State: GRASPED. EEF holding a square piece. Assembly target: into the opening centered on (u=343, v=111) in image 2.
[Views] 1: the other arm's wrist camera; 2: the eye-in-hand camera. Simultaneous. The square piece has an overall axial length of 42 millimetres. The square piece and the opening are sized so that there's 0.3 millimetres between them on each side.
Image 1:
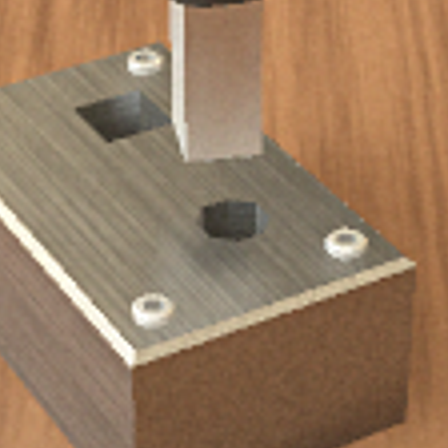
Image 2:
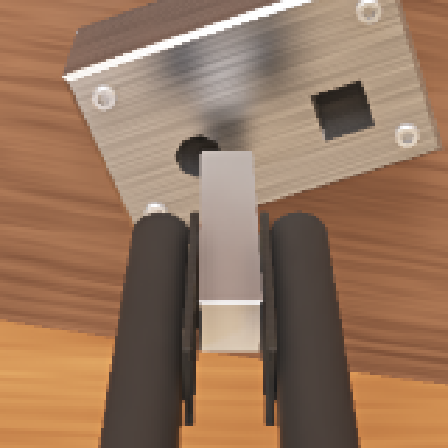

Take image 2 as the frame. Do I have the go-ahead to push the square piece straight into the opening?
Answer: Not yet. Twist the square piece 19° counterclockwise, as seen from its back end. Move the square piece 20.3 mm right and 4.7 mm towards the camera. Then slide it straight in.
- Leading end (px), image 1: (216, 140)
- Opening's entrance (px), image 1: (123, 115)
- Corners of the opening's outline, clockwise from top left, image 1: (73, 108), (139, 89), (175, 122), (107, 143)
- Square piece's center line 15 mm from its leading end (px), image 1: (215, 19)
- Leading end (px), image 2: (226, 173)
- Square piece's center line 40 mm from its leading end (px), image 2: (230, 319)
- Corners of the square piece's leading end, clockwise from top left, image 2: (200, 150), (252, 150), (251, 195), (201, 195)
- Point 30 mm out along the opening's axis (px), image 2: (365, 201)
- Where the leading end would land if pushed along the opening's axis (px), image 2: (226, 151)
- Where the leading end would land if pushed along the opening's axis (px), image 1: (216, 198)

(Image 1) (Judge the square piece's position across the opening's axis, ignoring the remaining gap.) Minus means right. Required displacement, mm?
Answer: 10.5 mm

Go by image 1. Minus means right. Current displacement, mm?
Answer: -10.5 mm
